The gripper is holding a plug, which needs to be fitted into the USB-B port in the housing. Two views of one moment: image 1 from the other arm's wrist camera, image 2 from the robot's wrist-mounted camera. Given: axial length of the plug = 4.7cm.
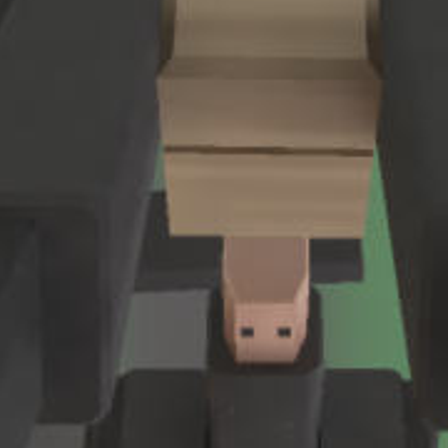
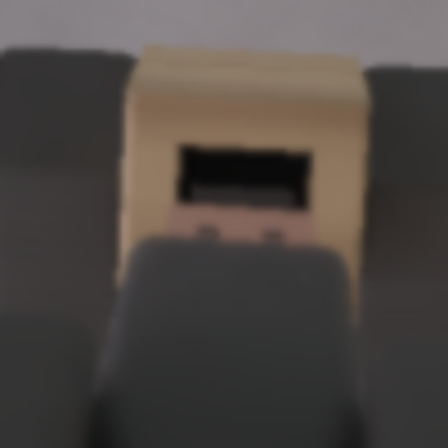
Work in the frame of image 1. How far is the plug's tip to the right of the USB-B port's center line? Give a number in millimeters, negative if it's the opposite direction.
0.0
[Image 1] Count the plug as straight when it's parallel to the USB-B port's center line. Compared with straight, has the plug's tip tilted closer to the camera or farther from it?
Farther from the camera.
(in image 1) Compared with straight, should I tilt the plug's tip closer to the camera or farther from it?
Closer to the camera.
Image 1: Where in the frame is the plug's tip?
(266, 265)
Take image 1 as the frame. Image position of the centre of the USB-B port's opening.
(268, 157)
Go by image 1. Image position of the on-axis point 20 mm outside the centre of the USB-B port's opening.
(266, 267)
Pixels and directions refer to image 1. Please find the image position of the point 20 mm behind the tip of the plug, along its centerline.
(264, 366)
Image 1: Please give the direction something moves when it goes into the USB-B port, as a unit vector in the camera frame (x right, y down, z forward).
[0.02, -0.66, -0.75]
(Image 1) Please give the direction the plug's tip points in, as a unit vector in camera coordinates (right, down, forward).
[0.02, -0.71, -0.71]
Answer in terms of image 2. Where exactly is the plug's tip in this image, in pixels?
(238, 270)
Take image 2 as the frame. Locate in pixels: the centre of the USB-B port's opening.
(242, 208)
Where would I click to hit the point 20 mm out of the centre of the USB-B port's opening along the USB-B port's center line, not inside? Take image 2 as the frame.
(237, 272)
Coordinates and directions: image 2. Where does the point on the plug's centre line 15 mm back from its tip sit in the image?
(232, 349)
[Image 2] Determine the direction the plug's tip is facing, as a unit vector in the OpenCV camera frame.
[0.00, -0.26, 0.97]
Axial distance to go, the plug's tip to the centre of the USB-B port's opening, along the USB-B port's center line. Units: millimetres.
19.7 mm
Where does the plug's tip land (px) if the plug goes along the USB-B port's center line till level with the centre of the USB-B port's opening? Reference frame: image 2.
(242, 207)
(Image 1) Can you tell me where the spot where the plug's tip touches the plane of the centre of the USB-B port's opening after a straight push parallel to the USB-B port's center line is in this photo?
(268, 157)
